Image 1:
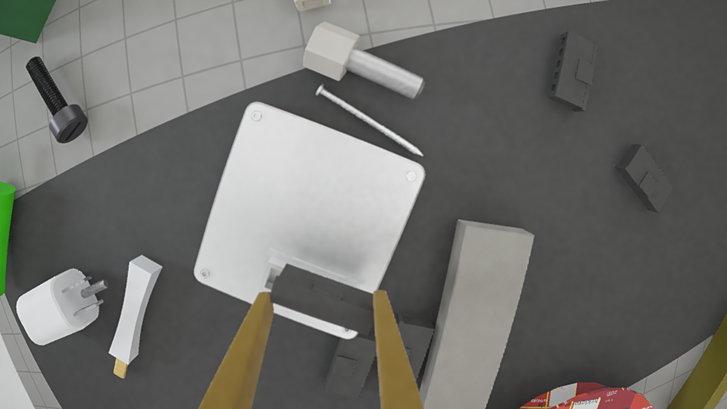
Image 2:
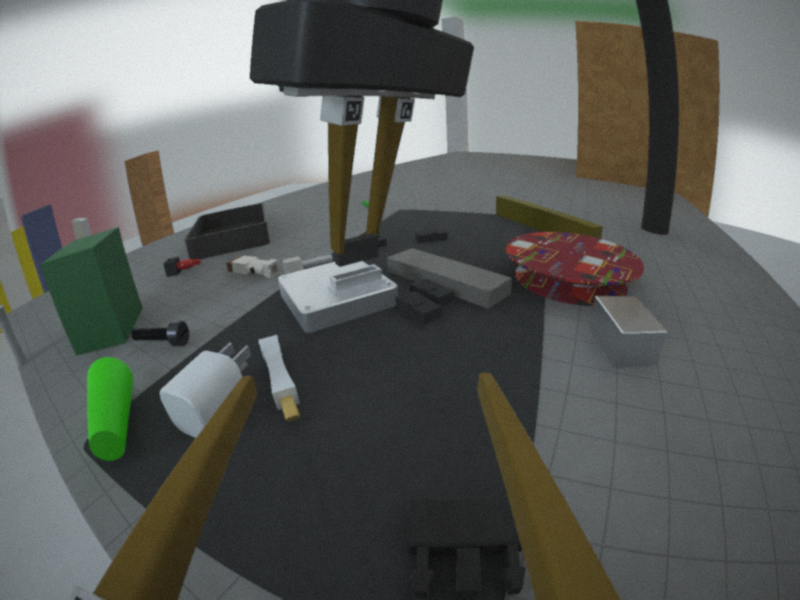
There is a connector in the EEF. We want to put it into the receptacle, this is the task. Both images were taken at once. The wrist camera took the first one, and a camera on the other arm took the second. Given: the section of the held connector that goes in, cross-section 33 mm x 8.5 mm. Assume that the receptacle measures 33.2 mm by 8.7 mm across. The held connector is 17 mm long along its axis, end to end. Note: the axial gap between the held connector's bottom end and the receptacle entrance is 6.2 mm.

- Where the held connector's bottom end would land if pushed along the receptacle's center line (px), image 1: (327, 282)
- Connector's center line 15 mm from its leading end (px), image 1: (322, 305)
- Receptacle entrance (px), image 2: (355, 272)
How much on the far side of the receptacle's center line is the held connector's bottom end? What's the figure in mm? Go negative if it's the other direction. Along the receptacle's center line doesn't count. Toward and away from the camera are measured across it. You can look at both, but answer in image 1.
-6.1
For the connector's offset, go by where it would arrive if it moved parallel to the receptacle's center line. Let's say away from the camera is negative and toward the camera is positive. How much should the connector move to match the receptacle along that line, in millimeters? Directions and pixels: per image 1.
-6.1 mm
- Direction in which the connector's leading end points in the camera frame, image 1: [-0.01, -0.17, 0.99]
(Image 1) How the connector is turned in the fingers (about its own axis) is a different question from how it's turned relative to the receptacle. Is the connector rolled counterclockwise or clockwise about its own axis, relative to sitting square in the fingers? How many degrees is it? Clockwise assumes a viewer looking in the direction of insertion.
Clockwise, 21.5 deg
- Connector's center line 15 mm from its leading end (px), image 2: (355, 241)
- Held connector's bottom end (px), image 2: (357, 260)
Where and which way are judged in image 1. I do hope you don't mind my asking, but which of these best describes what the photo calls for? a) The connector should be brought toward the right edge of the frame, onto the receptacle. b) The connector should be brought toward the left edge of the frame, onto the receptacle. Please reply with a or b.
b
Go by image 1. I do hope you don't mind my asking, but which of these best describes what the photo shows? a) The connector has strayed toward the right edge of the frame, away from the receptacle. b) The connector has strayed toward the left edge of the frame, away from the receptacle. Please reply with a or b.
a
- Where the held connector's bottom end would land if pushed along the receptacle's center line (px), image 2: (358, 268)
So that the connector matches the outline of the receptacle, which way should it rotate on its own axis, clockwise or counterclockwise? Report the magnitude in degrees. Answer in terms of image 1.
Clockwise, 1.3 deg
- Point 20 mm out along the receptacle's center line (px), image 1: (301, 314)
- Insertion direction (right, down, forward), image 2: [0.05, 0.89, 0.45]
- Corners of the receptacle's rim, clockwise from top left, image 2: (332, 276), (372, 265), (378, 269), (336, 280)
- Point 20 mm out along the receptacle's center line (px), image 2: (352, 246)
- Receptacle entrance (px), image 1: (308, 293)
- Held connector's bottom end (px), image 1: (326, 288)
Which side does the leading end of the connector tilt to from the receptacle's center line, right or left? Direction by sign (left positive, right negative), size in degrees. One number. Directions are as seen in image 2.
0.0
